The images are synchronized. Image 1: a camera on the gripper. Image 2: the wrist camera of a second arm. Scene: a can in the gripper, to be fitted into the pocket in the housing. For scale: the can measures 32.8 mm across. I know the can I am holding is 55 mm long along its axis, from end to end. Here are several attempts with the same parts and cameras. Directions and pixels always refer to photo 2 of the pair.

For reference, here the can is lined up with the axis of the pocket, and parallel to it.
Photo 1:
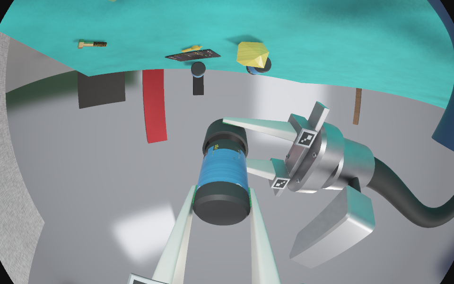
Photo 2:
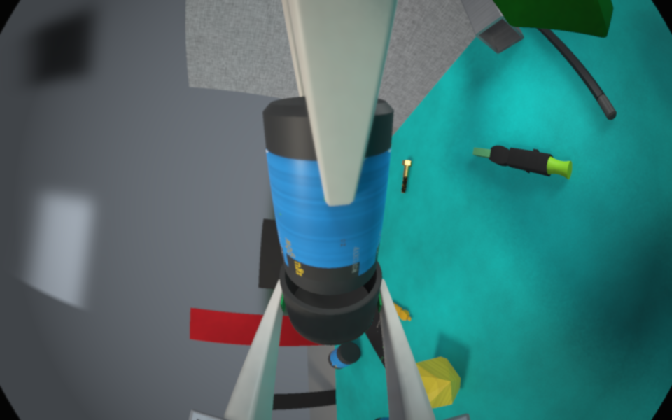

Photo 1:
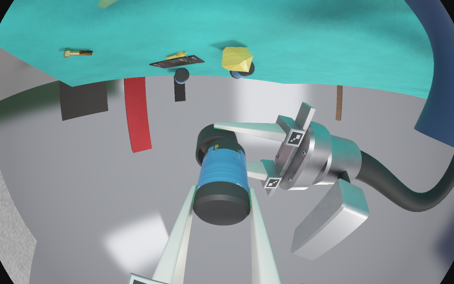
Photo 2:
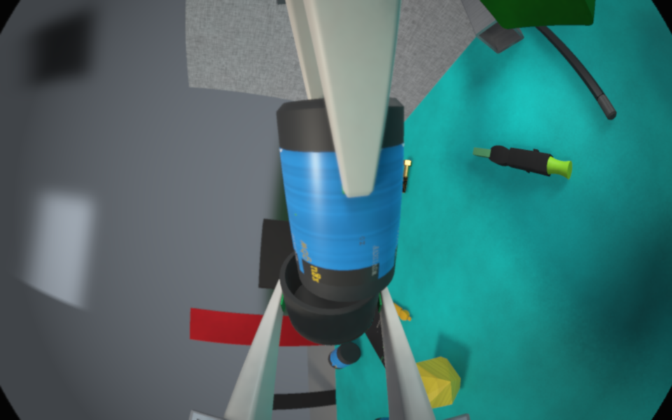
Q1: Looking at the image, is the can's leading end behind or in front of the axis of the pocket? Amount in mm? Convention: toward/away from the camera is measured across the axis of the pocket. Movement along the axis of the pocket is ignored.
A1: 4.3 mm in front
